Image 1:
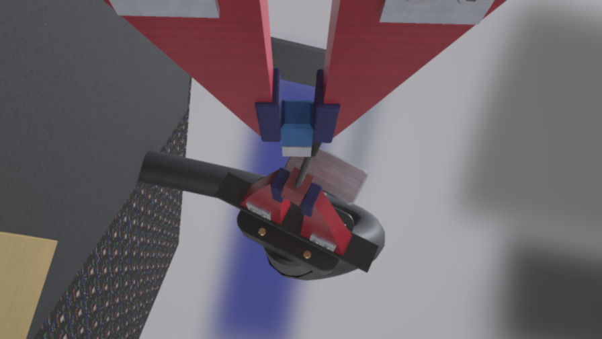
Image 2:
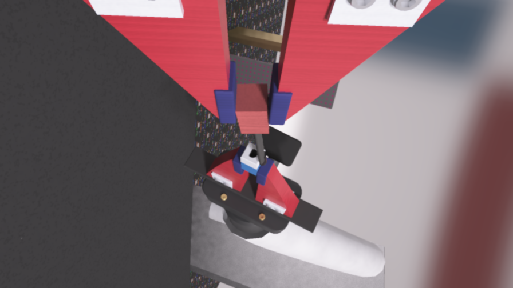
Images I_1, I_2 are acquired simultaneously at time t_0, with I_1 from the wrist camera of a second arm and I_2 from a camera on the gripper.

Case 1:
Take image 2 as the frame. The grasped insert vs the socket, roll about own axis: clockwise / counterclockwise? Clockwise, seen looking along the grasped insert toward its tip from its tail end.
counterclockwise

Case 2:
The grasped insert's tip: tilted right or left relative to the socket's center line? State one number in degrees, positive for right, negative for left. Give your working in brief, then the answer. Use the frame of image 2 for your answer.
Tip at [262, 161]
50 mm back along its center line: [255, 118]
If it were straight, that would be at [267, 125]
The difference has a component of 12.4 px left
At about 2.59 px/mm, that's 12.4 / 2.59 = 4.8 mm
Its tail end leans asin(4.8 / 50) = 6° that way, so its tip points right
=> 6

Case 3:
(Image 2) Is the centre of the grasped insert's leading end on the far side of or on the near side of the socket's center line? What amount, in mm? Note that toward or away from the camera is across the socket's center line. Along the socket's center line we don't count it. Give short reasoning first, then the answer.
Tip at [262, 161], socket at [252, 153]
Gap along the axis ≈ 1.8 mm
Pushed straight in, it lands at [262, 162]
Its miss has a component of 8.4 px to the near side
Scale that way ≈ 1.8 px/mm
Offset = 8.4 / 1.8 = 4.7 mm
=> near side, 4.7 mm

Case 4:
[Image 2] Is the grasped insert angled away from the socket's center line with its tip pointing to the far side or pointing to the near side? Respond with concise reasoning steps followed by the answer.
Tip at [262, 161]
50 mm back along its center line: [255, 118]
If it were straight, that would be at [267, 125]
The difference has a component of 6.1 px to the far side
At about 2.38 px/mm, that's 6.1 / 2.38 = 2.6 mm
Its tail end leans asin(2.6 / 50) = 3° that way, so its tip points to the near side
=> near side

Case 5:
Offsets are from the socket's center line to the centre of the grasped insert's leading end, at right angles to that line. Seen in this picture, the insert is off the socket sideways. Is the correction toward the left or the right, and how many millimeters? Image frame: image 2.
Toward the left, 5.3 mm
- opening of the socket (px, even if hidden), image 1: [296, 144]
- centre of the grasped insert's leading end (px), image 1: [315, 140]
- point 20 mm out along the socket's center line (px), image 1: [296, 163]
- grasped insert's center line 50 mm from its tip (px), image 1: [298, 182]
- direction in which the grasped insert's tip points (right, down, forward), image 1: [0.13, -0.34, -0.93]
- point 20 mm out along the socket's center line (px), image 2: [253, 140]
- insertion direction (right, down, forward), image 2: [-0.02, 0.33, 0.94]
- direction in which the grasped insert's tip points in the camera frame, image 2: [0.07, 0.38, 0.92]
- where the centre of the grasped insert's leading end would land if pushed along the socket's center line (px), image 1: [315, 138]
